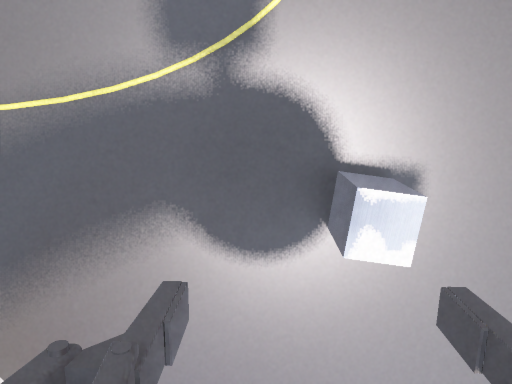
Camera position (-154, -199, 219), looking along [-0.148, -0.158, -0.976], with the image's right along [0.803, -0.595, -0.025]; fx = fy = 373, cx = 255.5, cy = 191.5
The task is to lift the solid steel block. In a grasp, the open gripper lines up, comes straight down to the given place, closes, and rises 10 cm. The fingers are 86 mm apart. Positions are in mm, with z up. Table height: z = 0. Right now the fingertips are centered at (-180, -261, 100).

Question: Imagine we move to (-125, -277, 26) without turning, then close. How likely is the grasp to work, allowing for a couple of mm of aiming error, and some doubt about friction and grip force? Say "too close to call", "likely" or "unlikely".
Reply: likely

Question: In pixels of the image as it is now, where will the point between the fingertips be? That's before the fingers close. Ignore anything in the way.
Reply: (399, 197)

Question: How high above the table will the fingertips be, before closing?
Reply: 26 mm

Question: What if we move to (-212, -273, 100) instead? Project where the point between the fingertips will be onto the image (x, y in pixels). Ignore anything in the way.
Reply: (259, 374)

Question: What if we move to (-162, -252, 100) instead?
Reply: (343, 254)

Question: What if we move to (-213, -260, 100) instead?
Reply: (235, 350)

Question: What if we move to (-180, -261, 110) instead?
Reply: (316, 318)

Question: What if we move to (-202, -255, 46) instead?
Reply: (256, 261)

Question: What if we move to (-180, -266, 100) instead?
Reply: (320, 313)

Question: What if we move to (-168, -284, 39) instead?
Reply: (342, 262)
